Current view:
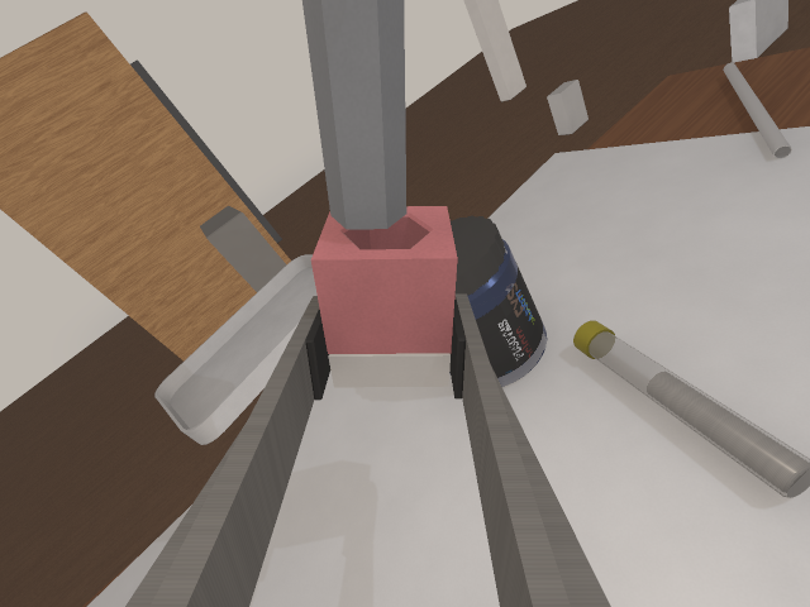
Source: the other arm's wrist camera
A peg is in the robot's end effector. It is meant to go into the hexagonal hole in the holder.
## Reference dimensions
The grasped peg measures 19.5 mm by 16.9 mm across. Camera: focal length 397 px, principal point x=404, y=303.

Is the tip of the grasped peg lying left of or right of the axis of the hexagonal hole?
left
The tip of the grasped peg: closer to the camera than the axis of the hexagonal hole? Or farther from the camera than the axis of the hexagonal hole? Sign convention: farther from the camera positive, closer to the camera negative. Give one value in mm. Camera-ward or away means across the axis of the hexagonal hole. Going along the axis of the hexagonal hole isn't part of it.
+1
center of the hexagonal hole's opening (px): x=386, y=229
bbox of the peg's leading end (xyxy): [332, 201, 404, 229]
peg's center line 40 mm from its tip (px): x=355, y=25
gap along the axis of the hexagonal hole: 4 mm
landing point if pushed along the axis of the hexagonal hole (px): x=369, y=229
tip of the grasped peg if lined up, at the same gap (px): x=386, y=215
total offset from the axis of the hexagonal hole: 5 mm
